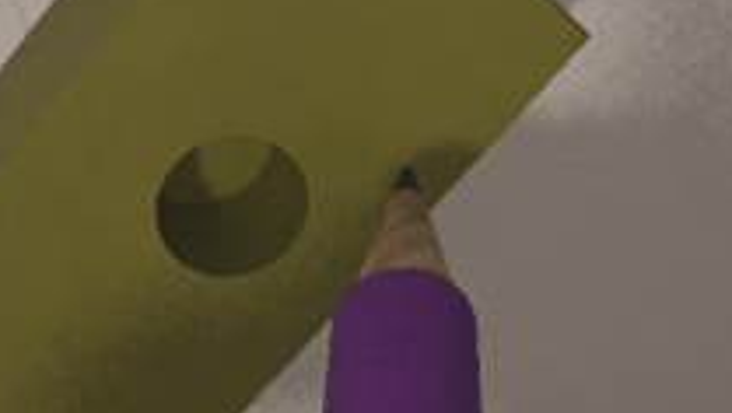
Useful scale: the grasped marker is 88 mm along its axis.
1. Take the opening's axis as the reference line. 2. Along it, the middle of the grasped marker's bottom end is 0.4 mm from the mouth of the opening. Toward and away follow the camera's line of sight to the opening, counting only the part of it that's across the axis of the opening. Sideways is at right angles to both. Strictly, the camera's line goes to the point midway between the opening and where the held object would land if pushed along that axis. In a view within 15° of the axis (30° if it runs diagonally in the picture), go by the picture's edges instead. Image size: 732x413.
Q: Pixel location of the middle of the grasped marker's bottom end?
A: [407, 171]
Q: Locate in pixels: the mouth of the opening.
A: [233, 208]
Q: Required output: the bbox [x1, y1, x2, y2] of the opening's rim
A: [155, 135, 308, 276]
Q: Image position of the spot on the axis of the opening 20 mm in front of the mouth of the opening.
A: [265, 279]
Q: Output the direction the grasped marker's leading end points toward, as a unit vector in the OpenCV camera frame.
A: [0.06, -0.58, 0.81]
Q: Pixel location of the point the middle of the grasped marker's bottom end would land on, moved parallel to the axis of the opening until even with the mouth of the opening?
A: [406, 170]
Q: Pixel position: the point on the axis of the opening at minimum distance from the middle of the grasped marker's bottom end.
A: [233, 209]
